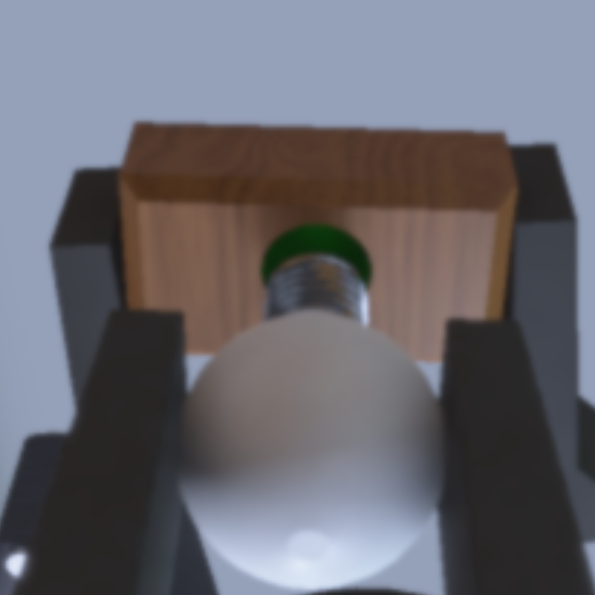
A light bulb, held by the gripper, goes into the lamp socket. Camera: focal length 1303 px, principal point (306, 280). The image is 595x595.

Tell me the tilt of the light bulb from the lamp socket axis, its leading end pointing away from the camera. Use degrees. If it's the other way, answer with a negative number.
0

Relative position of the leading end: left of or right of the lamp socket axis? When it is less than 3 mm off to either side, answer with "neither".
neither

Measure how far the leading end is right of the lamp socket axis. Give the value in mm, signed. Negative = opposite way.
0

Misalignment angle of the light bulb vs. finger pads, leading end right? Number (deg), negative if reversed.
0
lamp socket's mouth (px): (316, 271)
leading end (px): (315, 294)
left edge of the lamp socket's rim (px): (260, 270)
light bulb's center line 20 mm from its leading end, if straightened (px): (312, 400)
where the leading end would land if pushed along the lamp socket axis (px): (316, 271)
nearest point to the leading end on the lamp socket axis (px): (315, 294)
